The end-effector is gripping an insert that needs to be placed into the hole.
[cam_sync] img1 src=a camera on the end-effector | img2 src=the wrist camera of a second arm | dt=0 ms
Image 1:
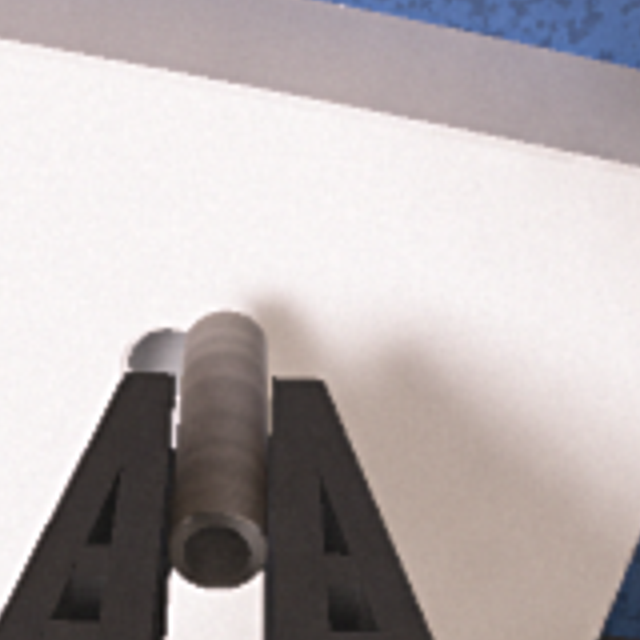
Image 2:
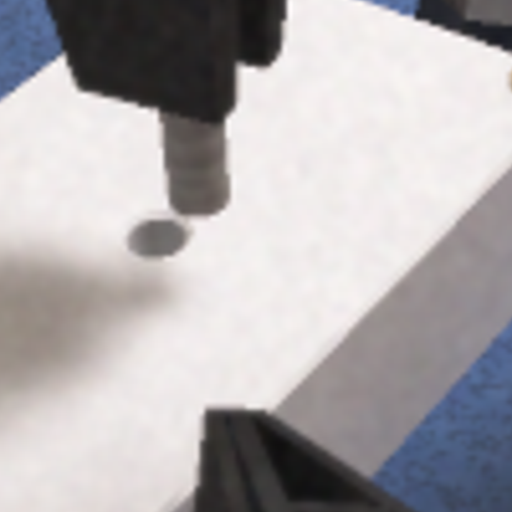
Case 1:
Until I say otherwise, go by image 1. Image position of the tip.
x=225, y=347
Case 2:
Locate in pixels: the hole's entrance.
x=168, y=368
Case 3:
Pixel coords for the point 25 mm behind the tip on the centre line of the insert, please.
x=217, y=532
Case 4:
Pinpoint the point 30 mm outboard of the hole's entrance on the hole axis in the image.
x=148, y=574
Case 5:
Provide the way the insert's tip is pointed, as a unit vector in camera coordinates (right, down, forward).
[0.02, -0.46, 0.89]
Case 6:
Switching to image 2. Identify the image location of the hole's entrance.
x=156, y=234
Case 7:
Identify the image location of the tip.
x=199, y=197
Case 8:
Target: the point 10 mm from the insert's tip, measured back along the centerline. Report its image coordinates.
x=192, y=123
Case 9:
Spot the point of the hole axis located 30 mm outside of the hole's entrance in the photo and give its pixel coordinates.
x=131, y=16
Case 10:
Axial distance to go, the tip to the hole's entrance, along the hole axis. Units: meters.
0.0121 m
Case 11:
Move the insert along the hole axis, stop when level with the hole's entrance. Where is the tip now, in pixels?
x=206, y=281
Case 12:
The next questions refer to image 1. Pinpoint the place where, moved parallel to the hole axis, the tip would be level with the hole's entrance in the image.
x=228, y=277
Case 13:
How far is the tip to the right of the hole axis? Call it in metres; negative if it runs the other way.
+0.0047
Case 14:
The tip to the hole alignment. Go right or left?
Left
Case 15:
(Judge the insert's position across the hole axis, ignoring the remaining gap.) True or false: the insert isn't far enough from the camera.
True
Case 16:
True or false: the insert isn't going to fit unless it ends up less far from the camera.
False
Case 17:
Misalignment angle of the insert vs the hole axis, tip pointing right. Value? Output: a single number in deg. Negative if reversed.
0
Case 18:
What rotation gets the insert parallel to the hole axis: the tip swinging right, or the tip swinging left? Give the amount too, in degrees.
0°
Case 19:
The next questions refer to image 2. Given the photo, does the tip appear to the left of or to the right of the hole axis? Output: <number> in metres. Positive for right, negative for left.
+0.0052
